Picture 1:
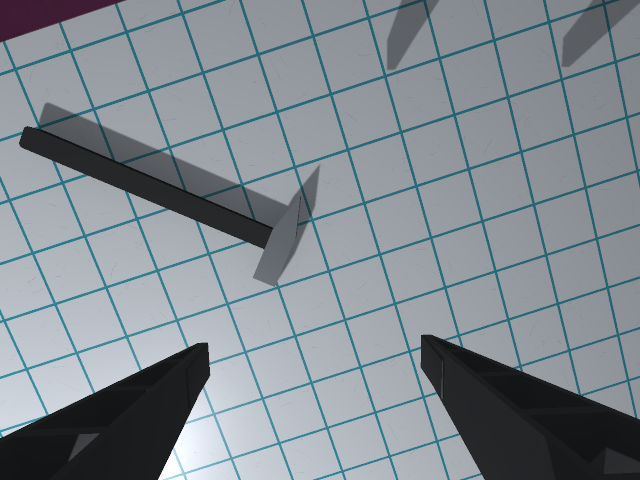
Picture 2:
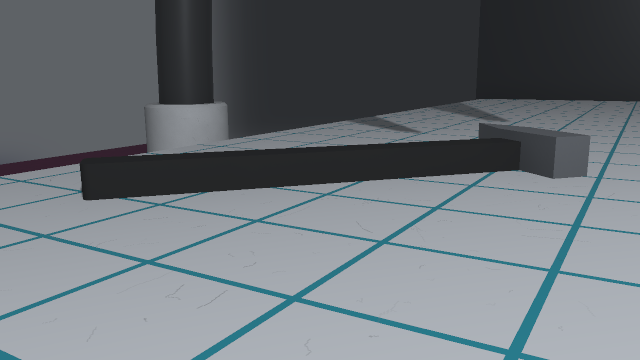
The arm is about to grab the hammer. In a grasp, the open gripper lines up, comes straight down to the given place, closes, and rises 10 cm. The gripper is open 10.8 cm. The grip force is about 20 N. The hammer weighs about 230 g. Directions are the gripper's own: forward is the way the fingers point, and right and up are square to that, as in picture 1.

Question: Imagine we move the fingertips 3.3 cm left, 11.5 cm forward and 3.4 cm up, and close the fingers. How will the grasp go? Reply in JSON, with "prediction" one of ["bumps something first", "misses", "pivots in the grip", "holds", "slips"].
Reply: {"prediction": "holds"}

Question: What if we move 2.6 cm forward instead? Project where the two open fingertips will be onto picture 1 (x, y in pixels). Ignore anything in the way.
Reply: (223, 337) and (405, 330)

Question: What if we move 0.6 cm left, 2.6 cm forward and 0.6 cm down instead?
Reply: (213, 348) and (395, 342)

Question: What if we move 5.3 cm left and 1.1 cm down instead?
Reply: (104, 384) and (317, 375)

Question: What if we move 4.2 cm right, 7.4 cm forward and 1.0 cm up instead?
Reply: (298, 295) and (443, 290)

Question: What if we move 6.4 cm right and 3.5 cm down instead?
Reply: (337, 418) and (539, 410)

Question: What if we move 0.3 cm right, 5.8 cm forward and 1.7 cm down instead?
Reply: (241, 341) and (396, 336)

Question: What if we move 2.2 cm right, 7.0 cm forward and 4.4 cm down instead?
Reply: (273, 367) and (418, 362)
